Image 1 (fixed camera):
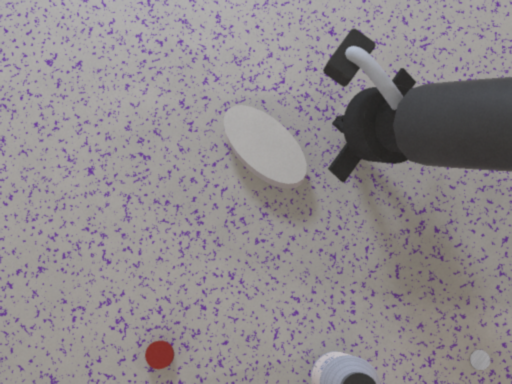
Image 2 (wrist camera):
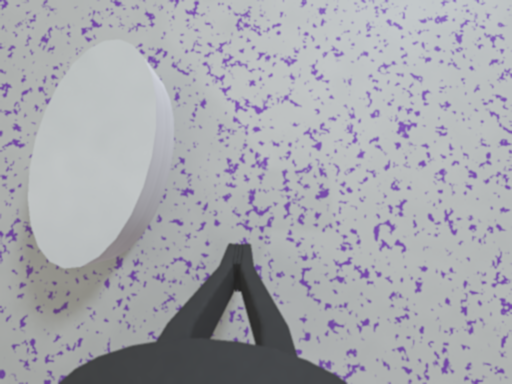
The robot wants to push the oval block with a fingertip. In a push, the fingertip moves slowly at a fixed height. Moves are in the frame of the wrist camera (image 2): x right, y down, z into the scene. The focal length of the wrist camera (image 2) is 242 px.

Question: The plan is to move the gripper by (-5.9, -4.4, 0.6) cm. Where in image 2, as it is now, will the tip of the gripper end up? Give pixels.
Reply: (129, 171)

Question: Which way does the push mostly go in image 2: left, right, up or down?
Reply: left

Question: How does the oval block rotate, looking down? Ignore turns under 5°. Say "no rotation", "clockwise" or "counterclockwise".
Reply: no rotation
